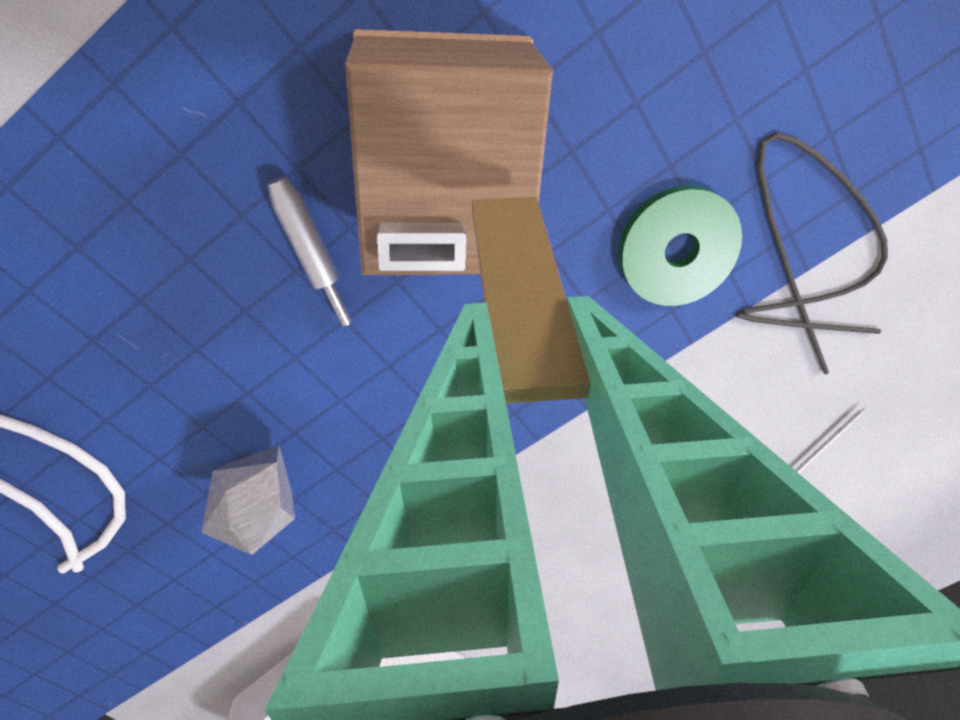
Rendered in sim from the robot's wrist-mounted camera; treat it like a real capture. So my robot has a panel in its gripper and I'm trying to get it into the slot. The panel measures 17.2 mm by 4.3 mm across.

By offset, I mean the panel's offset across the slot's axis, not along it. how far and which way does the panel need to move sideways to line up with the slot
24.3 mm left
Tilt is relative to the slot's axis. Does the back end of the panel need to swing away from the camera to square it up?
No
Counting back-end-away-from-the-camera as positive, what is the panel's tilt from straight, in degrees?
7 degrees
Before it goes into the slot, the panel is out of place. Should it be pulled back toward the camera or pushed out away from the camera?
Pushed out
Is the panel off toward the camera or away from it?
toward
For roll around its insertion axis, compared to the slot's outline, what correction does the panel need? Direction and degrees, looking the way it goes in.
Clockwise 4°
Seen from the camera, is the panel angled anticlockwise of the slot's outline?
Yes
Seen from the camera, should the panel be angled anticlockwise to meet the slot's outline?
No
